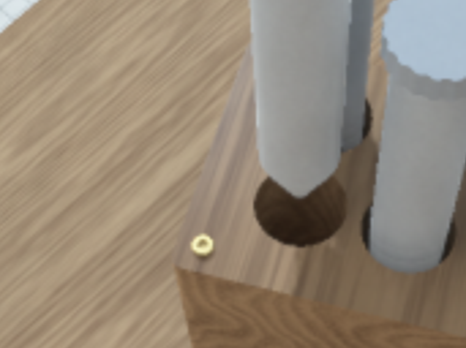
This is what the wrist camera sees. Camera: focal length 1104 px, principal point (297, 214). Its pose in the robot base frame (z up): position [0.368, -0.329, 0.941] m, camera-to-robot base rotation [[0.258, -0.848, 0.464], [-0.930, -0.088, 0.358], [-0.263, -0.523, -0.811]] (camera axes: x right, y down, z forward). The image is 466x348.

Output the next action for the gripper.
It's lined up and straight, so guide it straight in.

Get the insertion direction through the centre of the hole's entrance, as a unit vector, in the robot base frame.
[0.00, 0.27, -0.96]

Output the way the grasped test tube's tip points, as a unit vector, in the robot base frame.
[0.00, 0.27, -0.96]

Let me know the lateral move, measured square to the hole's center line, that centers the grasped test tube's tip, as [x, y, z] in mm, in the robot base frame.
[0.4, -0.2, 0.0]
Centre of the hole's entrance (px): (300, 205)
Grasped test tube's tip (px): (299, 188)
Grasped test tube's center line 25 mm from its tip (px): (299, 117)
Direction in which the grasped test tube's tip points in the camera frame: [0.00, 0.48, 0.88]
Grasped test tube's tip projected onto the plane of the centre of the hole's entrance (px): (299, 206)
